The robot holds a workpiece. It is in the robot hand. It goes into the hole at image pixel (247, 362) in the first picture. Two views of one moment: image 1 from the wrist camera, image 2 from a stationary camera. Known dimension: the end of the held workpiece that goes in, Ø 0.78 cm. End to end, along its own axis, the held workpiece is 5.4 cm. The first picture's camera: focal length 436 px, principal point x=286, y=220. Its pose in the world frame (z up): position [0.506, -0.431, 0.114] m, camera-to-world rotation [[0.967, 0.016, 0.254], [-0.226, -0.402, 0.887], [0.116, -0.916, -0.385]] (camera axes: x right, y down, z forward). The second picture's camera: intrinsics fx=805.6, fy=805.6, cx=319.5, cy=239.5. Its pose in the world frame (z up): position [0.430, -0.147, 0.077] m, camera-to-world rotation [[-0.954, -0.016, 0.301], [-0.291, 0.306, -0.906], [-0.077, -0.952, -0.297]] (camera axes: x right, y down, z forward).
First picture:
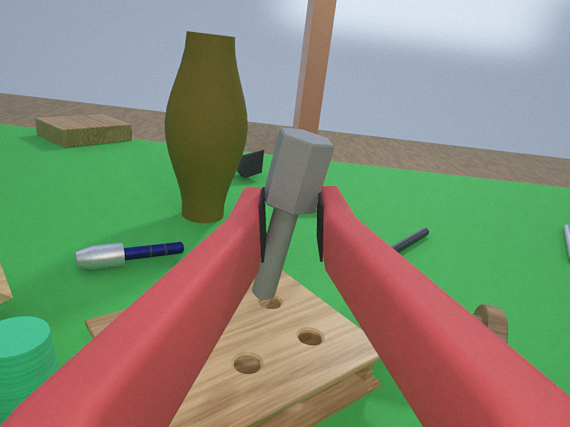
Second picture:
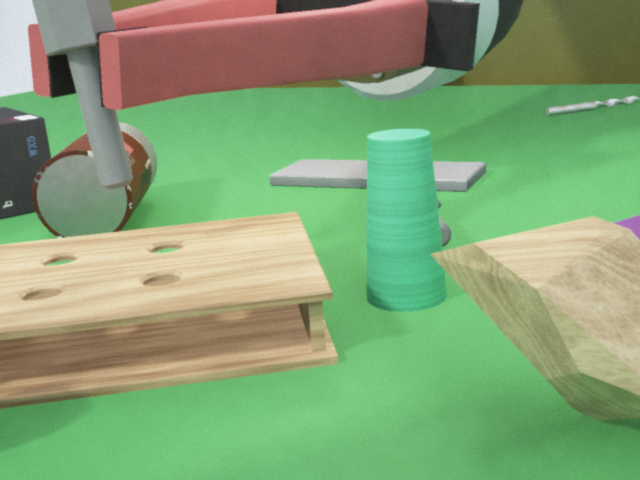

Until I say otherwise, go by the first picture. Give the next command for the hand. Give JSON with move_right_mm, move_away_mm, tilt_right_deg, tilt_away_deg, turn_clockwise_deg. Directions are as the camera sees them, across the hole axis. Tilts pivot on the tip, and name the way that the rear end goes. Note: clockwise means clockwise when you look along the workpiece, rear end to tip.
{"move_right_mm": -2.5, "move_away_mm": -10.9, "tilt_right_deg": -8, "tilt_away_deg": 0, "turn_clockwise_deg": 0}
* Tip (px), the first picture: x=262, y=295
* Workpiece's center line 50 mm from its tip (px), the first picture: x=303, y=149
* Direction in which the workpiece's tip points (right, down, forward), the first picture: [-0.25, 0.89, 0.38]
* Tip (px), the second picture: x=118, y=186
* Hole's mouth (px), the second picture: x=166, y=246
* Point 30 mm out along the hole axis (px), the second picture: x=149, y=131
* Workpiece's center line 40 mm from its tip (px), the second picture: x=75, y=18
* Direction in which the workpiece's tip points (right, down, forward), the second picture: [0.19, 0.96, 0.22]
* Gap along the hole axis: 18 mm
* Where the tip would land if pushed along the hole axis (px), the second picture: x=129, y=258
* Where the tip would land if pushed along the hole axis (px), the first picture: x=257, y=341

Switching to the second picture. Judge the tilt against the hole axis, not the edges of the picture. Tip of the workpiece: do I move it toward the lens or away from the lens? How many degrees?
Away from the lens, 6°

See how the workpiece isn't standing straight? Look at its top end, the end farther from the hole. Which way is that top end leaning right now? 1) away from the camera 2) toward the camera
1
